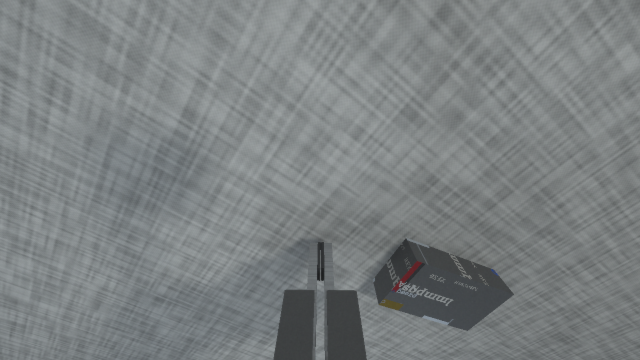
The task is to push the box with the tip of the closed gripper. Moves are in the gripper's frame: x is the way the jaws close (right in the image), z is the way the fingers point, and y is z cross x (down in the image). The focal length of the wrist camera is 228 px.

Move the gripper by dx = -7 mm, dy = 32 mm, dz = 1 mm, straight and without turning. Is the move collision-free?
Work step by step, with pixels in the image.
Path of the gripper's tip: [320, 248] to [310, 279]
Height above the table: 10 mm to 9 mm
Nothing is in the way.
Answer: Yes.
